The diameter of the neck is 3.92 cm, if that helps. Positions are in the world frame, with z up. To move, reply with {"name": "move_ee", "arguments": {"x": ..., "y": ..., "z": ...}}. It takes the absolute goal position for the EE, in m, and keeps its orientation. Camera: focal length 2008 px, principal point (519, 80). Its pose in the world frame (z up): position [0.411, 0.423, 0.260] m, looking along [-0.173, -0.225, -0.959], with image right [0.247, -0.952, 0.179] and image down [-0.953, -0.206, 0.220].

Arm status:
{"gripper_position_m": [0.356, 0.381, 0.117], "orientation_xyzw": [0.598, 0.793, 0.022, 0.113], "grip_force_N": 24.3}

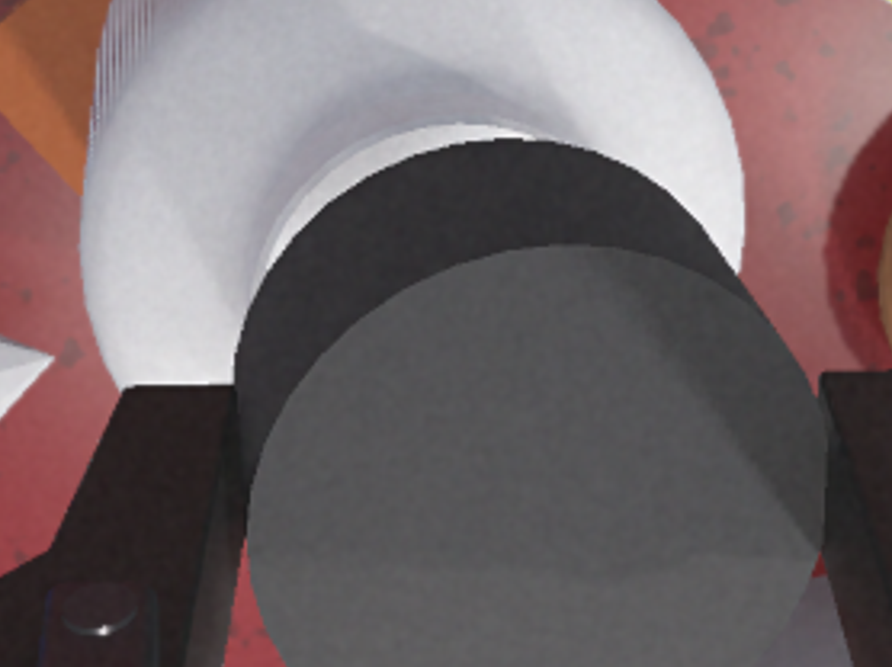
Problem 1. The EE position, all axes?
[0.356, 0.381, 0.117]

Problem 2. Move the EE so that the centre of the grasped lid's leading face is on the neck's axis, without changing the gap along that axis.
{"name": "move_ee", "arguments": {"x": 0.354, "y": 0.380, "z": 0.117}}
